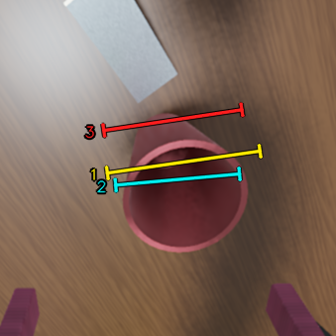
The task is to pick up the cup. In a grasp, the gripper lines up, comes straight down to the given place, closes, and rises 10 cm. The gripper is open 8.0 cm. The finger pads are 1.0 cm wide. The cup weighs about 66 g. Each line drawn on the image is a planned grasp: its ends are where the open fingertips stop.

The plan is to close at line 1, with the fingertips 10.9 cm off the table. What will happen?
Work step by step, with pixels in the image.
Open fingertips: [107, 173] and [259, 151]
Way in: clear.
Between the pads: nothing. They close 0.3 cm short of it.
Answer: The fingers miss it, and close on air.
